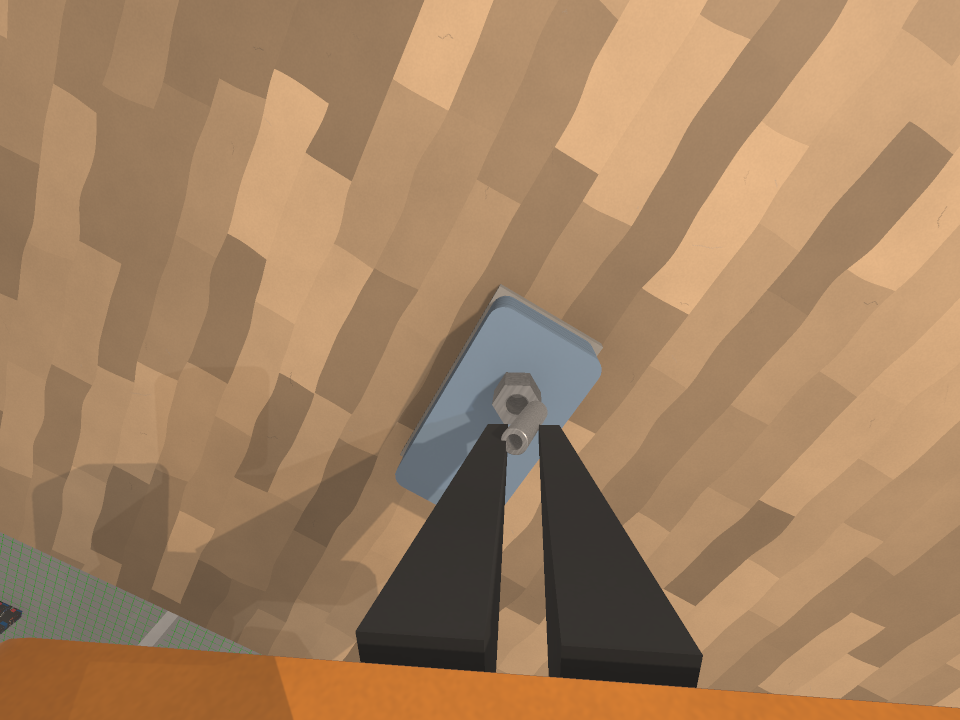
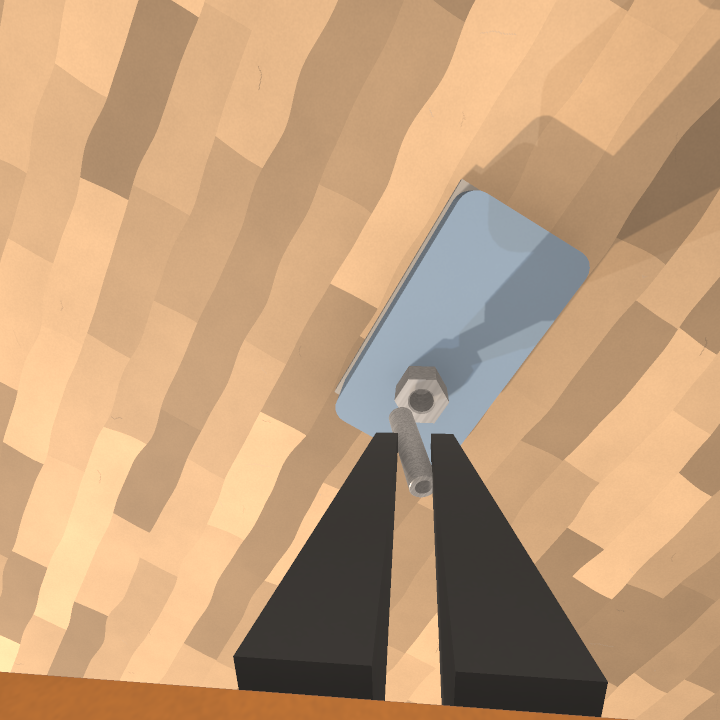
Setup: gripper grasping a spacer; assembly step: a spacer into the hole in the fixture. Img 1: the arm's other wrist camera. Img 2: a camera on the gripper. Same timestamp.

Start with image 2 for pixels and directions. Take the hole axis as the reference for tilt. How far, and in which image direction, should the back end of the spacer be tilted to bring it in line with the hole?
12.8° to the left
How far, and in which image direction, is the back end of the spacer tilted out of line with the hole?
12.8° to the right
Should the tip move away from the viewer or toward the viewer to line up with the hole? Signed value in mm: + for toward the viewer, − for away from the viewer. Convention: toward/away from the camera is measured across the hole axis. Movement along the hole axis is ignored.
1.7
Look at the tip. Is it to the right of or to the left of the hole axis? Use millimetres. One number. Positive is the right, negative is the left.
-6.3
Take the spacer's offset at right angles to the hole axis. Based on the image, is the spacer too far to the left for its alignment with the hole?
Yes
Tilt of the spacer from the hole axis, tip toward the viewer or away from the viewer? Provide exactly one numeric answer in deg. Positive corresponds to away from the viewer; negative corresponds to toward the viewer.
-10.1
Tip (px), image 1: (536, 411)
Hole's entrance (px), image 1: (516, 405)
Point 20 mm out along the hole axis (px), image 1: (515, 434)
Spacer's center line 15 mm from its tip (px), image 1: (526, 425)
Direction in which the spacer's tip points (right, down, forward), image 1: [0.31, -0.16, 0.94]
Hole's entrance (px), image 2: (421, 401)
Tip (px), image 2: (400, 417)
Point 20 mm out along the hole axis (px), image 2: (422, 431)
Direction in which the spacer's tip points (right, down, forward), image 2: [-0.13, -0.49, 0.86]
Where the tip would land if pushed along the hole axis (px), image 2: (401, 406)
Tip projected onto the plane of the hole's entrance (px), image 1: (535, 401)
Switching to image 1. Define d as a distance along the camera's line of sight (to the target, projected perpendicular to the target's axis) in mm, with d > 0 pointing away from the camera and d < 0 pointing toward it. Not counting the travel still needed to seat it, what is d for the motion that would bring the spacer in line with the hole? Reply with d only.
1.6
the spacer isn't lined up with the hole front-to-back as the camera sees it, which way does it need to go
back, away from the camera
